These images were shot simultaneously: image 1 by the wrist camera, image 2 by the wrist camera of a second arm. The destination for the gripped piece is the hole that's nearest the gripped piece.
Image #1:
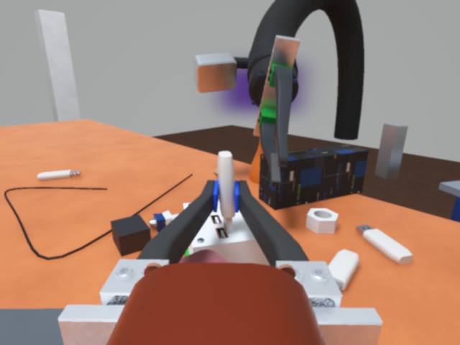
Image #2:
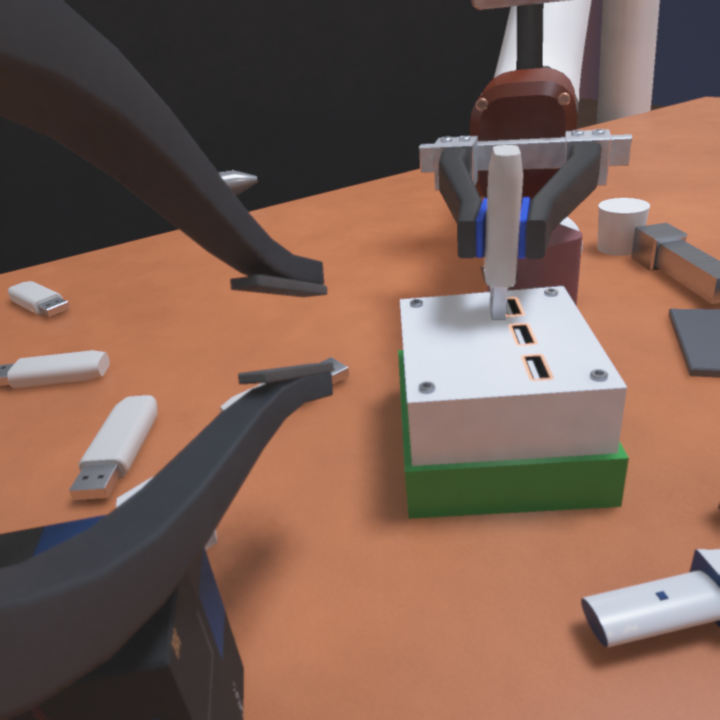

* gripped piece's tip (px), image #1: (228, 228)
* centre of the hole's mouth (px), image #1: (221, 232)
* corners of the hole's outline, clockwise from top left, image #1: (216, 228), (223, 227), (227, 237), (220, 238)
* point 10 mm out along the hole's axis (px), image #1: (221, 218)
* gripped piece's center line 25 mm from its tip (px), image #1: (226, 194)
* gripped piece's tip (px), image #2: (497, 311)
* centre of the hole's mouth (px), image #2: (511, 306)
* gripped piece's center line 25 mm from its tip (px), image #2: (501, 238)
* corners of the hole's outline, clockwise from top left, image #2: (500, 299), (514, 298), (522, 314), (507, 315)
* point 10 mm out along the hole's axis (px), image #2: (511, 278)
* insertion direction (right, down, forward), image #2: [0.10, 0.86, 0.51]
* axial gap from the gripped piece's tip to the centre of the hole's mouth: 0.3 mm
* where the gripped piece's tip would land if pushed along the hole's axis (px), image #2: (497, 312)
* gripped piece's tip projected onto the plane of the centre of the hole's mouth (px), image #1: (228, 229)
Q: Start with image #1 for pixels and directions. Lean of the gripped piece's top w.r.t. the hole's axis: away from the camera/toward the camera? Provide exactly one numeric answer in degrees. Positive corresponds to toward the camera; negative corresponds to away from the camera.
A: 0.6
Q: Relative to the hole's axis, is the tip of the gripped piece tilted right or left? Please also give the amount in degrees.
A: 2.2° right
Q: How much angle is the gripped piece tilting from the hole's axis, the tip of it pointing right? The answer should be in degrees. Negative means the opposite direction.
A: 2.2
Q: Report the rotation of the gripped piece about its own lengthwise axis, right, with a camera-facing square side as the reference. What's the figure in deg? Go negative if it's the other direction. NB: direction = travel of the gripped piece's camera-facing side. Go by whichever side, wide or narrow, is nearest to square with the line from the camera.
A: 7.0
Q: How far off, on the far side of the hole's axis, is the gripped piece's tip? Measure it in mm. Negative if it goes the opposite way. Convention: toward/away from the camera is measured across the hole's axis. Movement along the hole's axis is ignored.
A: 4.6
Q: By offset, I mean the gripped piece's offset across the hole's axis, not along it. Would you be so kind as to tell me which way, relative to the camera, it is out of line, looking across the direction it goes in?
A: Away from the camera
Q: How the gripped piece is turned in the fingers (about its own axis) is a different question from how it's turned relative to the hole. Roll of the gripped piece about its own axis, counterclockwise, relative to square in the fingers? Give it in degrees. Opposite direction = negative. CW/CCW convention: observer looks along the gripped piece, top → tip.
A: 8.8
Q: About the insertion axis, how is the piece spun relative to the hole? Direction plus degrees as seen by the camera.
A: CW 5.4°
